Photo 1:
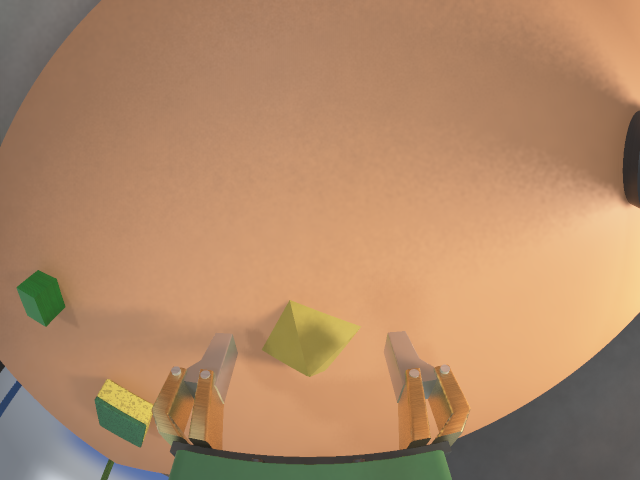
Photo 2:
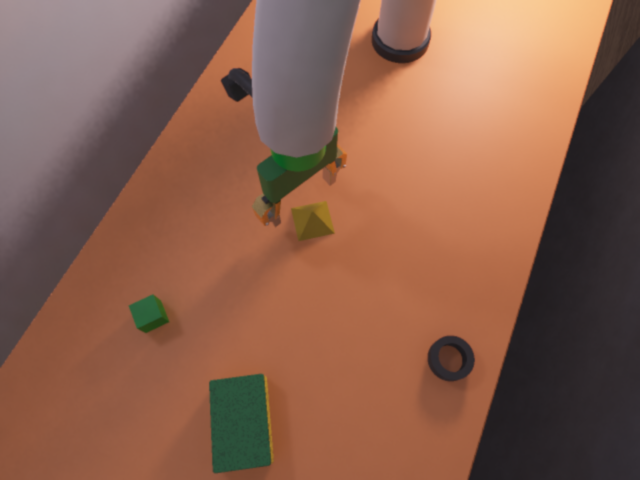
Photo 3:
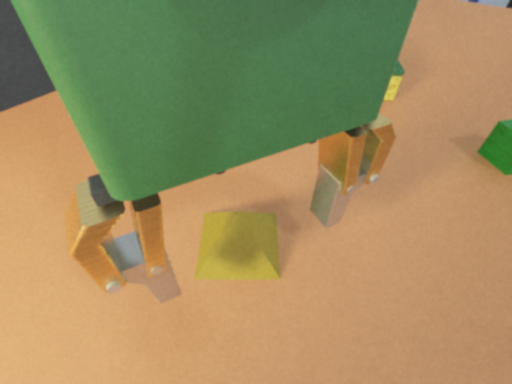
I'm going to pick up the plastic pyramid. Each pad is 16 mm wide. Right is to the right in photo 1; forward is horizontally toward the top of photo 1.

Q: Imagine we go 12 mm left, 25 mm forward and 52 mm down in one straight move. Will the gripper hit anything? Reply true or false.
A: true
